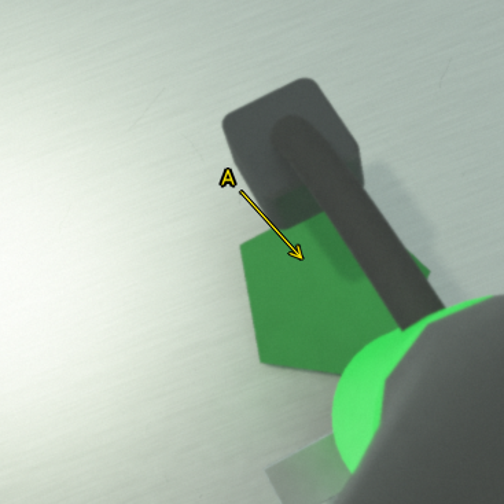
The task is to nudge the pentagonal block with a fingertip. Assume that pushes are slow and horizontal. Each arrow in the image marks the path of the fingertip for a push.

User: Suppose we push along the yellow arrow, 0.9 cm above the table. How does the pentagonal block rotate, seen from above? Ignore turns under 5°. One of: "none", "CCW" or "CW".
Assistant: none
